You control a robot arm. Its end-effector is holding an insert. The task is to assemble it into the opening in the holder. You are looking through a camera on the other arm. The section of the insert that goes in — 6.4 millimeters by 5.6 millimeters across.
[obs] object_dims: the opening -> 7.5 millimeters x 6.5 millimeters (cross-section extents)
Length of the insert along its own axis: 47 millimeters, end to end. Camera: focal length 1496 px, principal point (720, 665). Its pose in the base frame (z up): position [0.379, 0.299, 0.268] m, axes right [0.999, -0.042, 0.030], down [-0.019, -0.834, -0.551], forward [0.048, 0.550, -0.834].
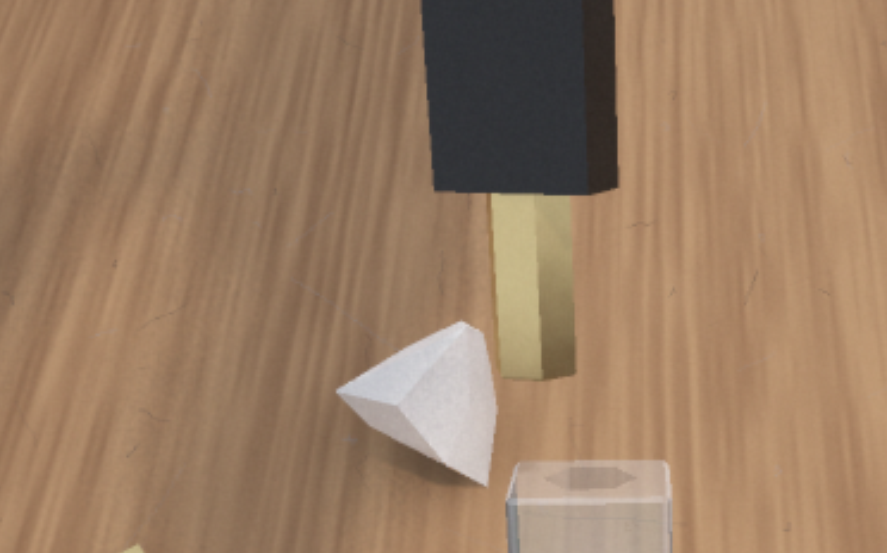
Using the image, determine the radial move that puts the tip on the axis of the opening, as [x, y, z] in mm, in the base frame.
[3.6, 3.3, -2.2]
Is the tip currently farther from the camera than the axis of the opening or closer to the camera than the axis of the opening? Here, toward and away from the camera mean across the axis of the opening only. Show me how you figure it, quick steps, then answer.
Tip at (535, 373), opening at (590, 478)
Gap along the axis ≈ 9.2 mm
Pushed straight in, it lands at (541, 492)
Its miss has a component of 12.9 px closer to the camera
Scale that way ≈ 3.46 px/mm
Offset = 12.9 / 3.46 = 3.7 mm
So: Closer
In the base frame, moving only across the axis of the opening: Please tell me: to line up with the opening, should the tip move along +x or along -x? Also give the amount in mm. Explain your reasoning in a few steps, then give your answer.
Move right ≈ 3.8 mm, along [1.00, 0.04, -0.03]
Move farther from the camera ≈ 3.7 mm, along [-0.05, 0.83, -0.56]
x: 3.8 × 1.0 + 3.7 × -0.05 = 3.6 mm
So: +x, 3.6 mm
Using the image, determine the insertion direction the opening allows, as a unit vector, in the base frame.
[0.00, -0.56, -0.83]
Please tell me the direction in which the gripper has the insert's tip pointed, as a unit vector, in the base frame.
[0.00, -0.56, -0.83]
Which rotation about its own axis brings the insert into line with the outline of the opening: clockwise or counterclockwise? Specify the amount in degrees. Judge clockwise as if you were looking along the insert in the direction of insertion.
Counterclockwise, 18°
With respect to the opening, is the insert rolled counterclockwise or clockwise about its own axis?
Clockwise
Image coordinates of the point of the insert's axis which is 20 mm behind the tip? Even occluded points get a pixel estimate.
(522, 85)
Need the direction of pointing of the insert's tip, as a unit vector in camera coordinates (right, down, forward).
[0.00, 0.92, 0.38]
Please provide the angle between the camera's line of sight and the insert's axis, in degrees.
79°
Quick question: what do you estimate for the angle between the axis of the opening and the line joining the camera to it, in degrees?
75°
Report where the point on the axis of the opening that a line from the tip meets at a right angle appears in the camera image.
(586, 362)
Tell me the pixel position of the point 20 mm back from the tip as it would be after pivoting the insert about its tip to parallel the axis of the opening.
(522, 85)
